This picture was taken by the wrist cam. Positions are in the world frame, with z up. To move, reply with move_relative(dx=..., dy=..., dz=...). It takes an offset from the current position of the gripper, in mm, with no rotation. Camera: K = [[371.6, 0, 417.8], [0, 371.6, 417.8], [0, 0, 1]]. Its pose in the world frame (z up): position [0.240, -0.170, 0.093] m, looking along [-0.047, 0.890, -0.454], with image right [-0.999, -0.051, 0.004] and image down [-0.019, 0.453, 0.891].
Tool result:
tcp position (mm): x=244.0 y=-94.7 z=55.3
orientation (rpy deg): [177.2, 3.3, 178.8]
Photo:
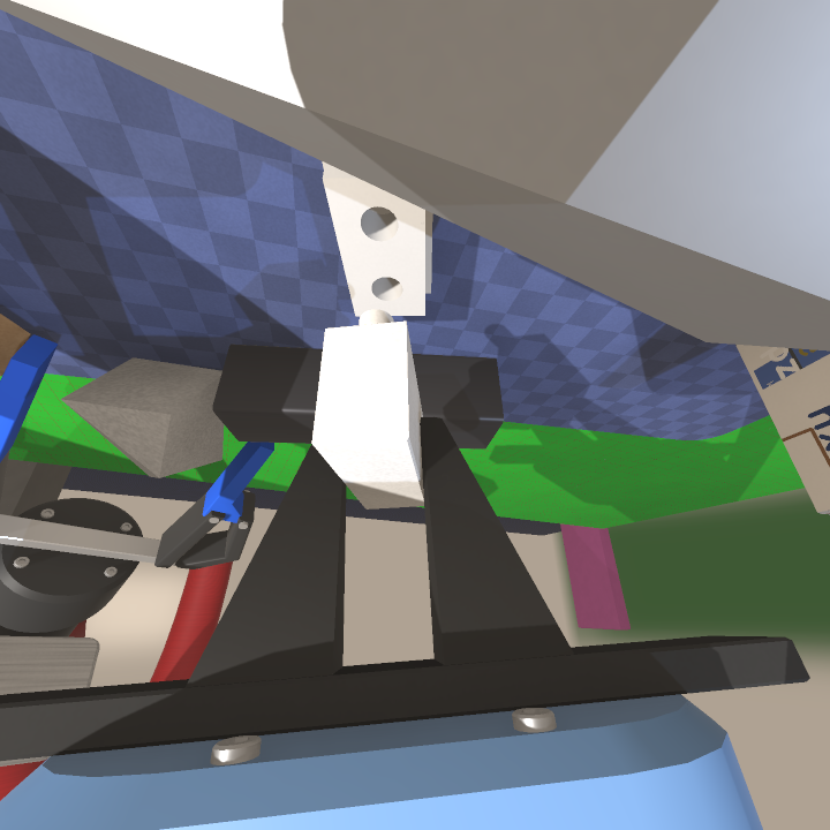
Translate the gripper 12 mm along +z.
move_relative(dx=0.0, dy=0.0, dz=12.0)
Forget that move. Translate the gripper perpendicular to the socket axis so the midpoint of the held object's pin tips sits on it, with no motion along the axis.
move_relative(dx=0.6, dy=-8.8, dz=0.0)
